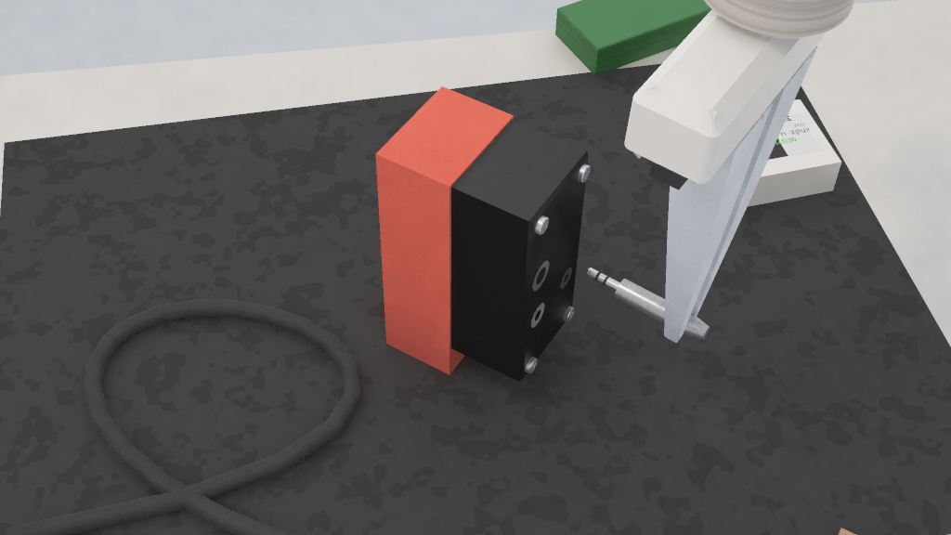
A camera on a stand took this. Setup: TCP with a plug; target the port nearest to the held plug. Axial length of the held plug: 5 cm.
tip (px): (587, 270)
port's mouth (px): (566, 277)
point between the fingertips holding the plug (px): (679, 328)
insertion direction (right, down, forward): [-0.85, -0.40, 0.34]
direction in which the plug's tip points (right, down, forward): [-0.83, -0.45, 0.33]
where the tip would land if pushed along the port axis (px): (575, 265)
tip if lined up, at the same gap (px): (578, 283)
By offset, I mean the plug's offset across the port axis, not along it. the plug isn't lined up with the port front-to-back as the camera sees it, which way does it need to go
forward, toward the camera
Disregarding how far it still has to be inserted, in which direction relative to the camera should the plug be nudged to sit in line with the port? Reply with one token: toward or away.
toward
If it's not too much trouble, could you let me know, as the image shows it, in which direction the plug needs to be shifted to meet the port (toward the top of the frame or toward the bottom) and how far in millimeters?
Toward the bottom of the frame, 5.6 mm
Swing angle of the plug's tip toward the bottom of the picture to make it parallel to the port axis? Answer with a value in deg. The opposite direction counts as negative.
3
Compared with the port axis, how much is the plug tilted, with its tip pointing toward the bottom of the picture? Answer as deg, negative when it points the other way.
-3
